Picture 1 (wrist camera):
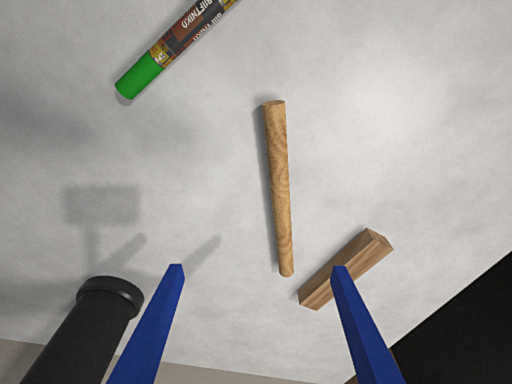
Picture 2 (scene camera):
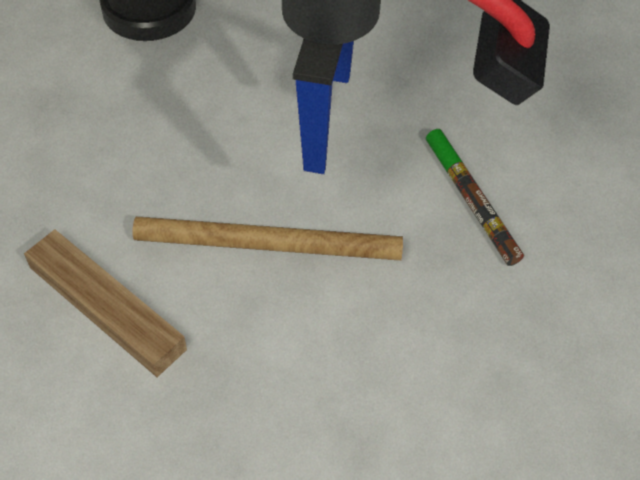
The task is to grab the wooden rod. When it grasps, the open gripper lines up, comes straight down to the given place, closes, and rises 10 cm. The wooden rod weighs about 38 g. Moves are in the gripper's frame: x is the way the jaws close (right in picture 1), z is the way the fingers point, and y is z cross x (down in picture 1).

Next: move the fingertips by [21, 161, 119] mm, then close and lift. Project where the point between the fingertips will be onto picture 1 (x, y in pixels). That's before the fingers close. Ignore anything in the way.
[272, 277]

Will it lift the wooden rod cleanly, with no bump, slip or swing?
No
